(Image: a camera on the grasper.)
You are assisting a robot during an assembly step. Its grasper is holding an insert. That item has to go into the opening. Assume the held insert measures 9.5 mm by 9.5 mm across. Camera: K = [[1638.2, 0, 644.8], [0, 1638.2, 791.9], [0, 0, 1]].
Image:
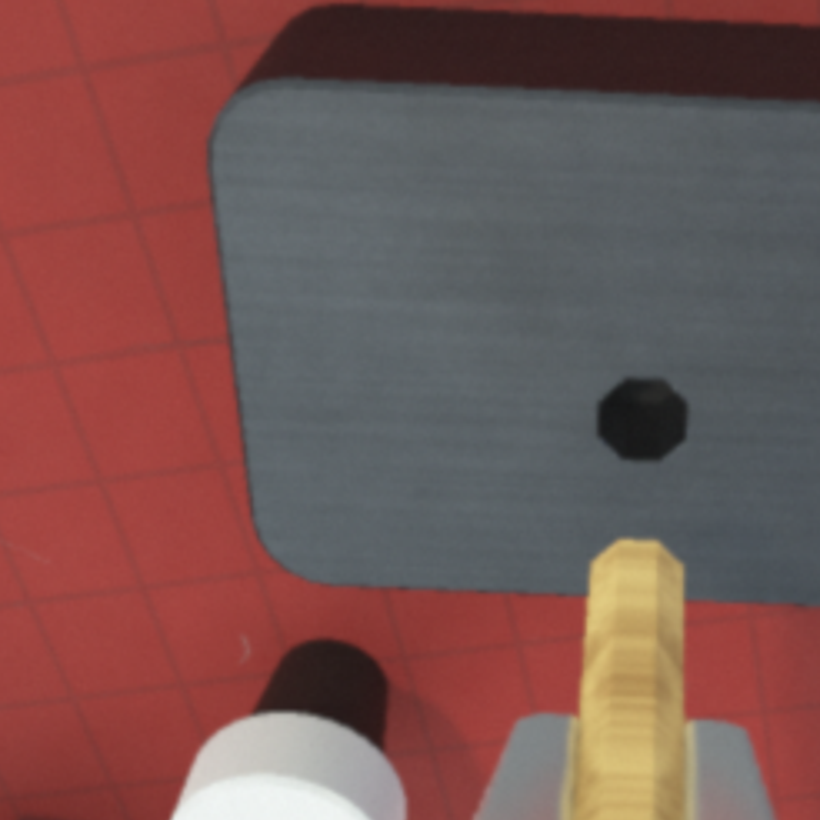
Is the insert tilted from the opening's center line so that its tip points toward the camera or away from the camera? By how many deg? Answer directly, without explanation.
0.2° away
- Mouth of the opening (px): (643, 421)
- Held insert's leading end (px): (637, 579)
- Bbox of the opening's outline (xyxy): [598, 378, 688, 462]
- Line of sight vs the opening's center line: 25.6°
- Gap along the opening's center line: 37.4 mm
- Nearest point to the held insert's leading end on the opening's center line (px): (636, 579)
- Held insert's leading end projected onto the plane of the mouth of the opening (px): (643, 421)
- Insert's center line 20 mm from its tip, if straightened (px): (632, 687)
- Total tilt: 0.2°
